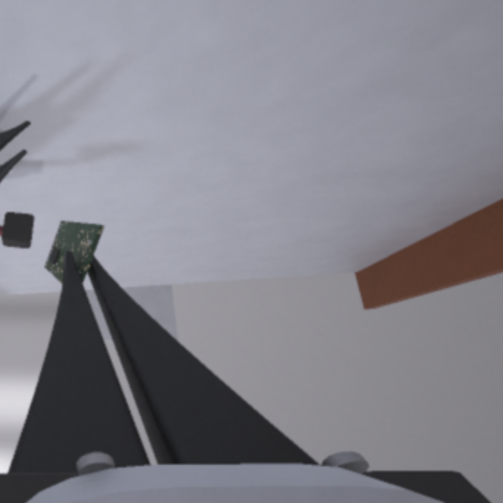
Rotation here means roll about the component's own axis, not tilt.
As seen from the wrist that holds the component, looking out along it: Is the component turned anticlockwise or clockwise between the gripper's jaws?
Clockwise
